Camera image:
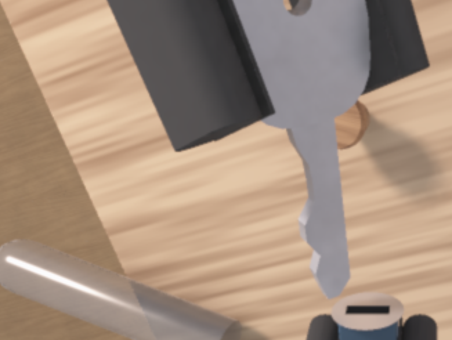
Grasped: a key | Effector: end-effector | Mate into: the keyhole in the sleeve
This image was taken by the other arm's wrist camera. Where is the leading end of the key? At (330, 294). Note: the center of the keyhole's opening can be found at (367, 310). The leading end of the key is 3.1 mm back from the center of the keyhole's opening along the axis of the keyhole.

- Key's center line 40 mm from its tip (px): (300, 59)
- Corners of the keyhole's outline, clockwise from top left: (346, 305), (390, 305), (389, 314), (344, 314)
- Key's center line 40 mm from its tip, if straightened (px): (304, 50)
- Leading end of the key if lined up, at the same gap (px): (366, 295)
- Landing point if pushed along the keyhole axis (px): (332, 308)
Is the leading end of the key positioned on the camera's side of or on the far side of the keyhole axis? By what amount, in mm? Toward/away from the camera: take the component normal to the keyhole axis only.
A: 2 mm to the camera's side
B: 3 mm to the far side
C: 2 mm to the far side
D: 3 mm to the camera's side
C
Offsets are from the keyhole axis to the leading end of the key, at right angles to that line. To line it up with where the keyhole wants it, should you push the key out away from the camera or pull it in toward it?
Pull in
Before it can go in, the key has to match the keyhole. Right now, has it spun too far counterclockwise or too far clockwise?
counterclockwise
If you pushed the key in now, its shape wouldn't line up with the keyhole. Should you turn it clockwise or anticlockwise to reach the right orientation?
Turn it clockwise.
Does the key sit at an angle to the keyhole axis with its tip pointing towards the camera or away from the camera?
Away
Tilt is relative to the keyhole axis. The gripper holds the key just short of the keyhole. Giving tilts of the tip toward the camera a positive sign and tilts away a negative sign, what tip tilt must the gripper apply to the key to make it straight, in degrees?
+7°
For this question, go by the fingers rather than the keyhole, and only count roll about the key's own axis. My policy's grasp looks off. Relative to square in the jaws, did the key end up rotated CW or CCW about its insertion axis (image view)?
CW
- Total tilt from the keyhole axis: 7°
